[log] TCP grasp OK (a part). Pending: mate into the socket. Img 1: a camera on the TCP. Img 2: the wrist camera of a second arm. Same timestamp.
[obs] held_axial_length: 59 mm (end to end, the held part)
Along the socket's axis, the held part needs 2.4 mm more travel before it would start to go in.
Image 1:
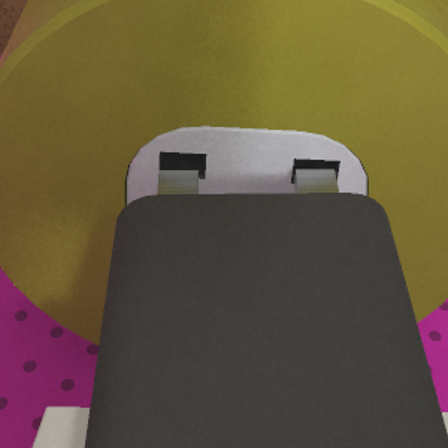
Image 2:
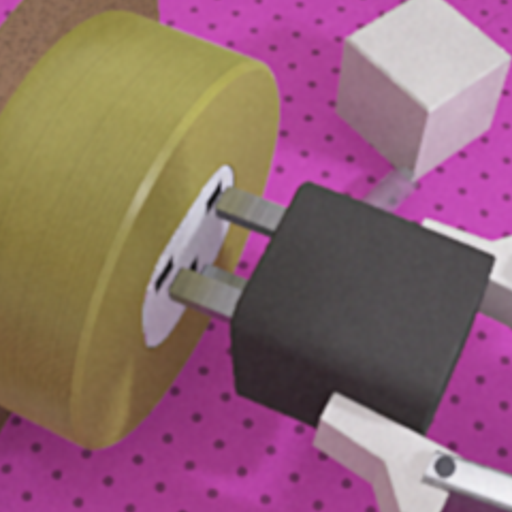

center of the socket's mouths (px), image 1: (245, 211)
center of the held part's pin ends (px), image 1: (245, 220)
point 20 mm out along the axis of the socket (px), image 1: (245, 306)
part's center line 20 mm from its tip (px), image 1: (250, 317)
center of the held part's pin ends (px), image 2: (200, 262)
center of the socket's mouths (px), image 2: (190, 258)
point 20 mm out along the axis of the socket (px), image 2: (272, 295)
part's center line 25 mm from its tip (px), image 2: (305, 304)
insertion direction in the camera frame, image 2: [-0.89, -0.43, 0.16]
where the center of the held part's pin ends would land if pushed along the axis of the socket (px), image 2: (190, 257)
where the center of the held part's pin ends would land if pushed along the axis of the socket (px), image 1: (245, 210)

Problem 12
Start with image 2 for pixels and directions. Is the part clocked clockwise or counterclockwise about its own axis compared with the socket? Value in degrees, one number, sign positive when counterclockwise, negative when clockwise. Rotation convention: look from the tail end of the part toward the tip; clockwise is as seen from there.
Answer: 3

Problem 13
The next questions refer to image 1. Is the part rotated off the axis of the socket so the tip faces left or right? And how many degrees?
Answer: 2° left

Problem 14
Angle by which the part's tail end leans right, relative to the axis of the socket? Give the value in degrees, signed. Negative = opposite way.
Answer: 2
